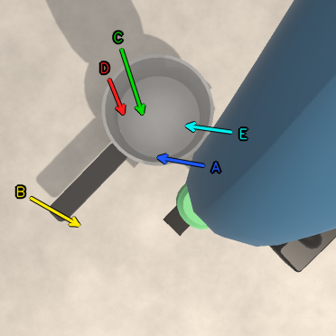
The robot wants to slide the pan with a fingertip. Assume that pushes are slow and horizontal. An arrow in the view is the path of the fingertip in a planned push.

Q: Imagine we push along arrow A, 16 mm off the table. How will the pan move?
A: It slides, and turns clockwise by about 15° (seen from above).
